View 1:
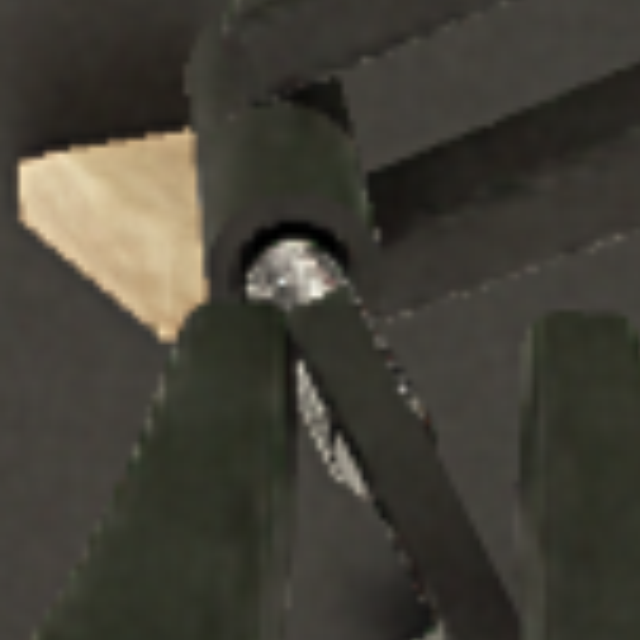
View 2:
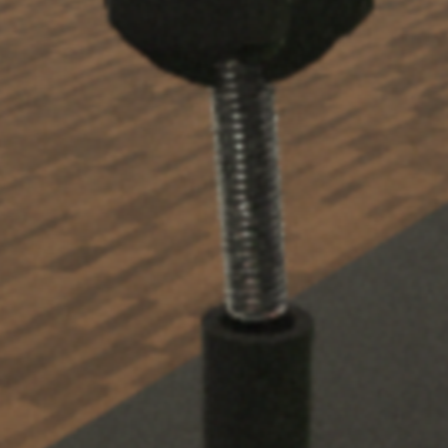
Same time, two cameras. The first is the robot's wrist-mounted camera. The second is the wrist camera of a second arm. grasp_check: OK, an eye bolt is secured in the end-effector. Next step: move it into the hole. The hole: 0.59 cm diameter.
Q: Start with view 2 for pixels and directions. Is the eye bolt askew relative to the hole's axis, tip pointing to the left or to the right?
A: Right
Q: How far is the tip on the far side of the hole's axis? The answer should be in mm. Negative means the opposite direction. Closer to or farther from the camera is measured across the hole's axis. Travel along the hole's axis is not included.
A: 0.2
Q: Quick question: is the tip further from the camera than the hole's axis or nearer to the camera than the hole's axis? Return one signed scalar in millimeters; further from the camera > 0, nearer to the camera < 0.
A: 0.2
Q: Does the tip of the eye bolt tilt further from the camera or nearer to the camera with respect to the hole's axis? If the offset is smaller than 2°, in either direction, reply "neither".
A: Further
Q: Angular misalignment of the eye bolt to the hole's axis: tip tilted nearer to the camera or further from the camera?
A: Further
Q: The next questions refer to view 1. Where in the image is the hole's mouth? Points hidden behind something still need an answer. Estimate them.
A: (294, 277)
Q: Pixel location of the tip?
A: (291, 285)
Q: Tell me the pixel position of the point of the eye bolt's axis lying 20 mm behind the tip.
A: (374, 431)
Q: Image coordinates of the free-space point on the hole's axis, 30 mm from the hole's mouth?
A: (330, 500)
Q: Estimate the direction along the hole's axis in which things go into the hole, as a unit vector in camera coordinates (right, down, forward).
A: [-0.07, -0.31, 0.95]
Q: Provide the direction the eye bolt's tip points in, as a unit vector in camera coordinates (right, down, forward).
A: [-0.20, -0.32, 0.93]
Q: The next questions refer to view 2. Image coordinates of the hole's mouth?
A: (257, 320)
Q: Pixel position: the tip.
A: (257, 307)
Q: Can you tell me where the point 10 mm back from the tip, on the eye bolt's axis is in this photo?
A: (249, 190)
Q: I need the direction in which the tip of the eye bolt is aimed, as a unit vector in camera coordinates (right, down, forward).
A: [0.07, 0.84, 0.54]
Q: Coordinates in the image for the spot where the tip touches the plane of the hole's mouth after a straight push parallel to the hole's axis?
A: (257, 319)
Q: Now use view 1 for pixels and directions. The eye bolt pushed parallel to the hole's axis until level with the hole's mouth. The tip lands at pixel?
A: (290, 279)
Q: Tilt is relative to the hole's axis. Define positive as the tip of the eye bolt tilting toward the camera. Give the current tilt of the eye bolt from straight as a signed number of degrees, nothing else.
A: 2
